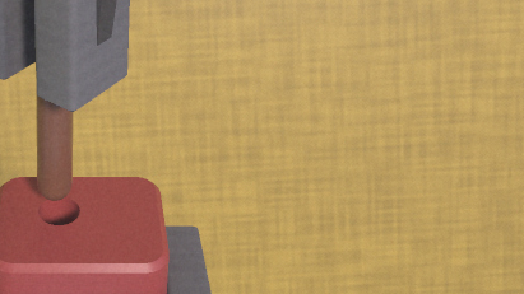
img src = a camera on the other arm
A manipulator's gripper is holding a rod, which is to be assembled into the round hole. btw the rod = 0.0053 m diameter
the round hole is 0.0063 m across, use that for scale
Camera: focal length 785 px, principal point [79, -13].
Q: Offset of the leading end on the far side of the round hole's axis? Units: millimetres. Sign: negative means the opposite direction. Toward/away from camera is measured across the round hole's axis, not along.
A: 1.0
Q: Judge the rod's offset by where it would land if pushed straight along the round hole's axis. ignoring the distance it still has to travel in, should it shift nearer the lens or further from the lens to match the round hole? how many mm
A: nearer the lens, 1.0 mm
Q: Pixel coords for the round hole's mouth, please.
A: [59, 210]
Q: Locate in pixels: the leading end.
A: [54, 196]
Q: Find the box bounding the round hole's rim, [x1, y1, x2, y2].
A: [38, 197, 79, 225]
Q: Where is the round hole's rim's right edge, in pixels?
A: [80, 210]
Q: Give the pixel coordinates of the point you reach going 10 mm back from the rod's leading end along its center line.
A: [54, 142]
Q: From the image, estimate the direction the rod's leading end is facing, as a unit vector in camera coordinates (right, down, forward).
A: [-0.02, 0.90, 0.43]
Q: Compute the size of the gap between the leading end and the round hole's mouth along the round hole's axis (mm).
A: 2.0
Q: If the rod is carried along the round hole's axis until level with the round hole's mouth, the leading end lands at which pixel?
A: [54, 206]
